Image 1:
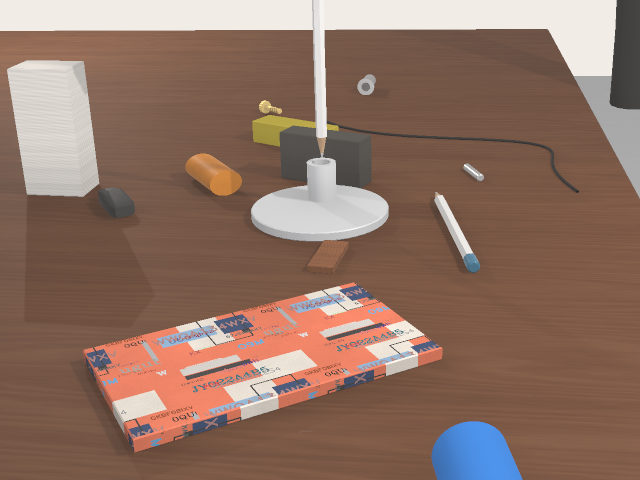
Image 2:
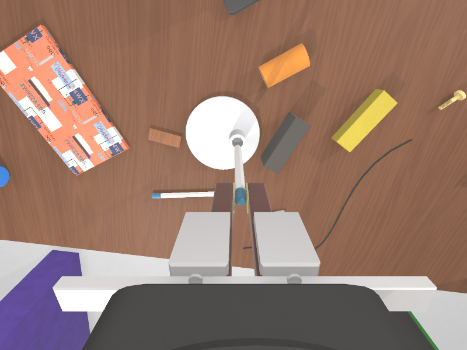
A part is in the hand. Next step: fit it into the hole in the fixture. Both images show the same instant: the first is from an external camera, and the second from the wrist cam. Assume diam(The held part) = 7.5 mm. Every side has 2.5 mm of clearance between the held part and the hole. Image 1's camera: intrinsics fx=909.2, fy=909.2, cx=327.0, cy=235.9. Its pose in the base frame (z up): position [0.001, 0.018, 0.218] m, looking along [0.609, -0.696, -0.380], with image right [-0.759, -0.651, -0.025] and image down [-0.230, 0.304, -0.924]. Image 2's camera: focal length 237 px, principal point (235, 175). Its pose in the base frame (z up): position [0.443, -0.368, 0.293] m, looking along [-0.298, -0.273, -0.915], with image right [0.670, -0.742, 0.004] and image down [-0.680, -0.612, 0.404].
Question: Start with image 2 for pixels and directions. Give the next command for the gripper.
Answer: It's lined up and straight, so slide it straight in.
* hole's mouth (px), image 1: (321, 162)
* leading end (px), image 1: (322, 157)
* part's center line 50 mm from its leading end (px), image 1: (320, 84)
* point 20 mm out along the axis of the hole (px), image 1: (320, 133)
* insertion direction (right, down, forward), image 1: [0.03, 0.92, 0.38]
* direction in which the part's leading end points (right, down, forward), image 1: [0.02, 0.93, 0.38]
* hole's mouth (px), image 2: (237, 142)
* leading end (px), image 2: (237, 144)
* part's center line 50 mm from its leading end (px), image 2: (238, 159)
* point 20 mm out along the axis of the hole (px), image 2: (237, 148)
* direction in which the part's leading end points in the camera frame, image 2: [-0.01, -0.40, 0.91]
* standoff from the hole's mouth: 3 mm
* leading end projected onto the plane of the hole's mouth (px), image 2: (237, 143)
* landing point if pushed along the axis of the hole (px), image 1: (322, 162)
